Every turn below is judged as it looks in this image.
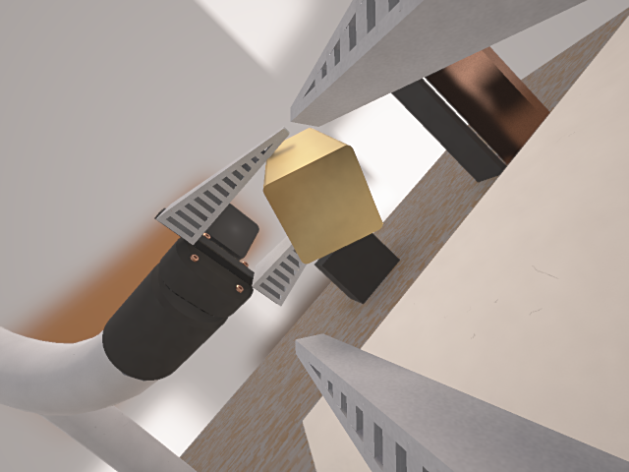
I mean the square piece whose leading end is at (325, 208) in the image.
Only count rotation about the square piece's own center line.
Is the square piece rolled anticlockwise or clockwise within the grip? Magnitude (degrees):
21° clockwise
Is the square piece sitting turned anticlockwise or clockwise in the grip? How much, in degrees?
21° clockwise
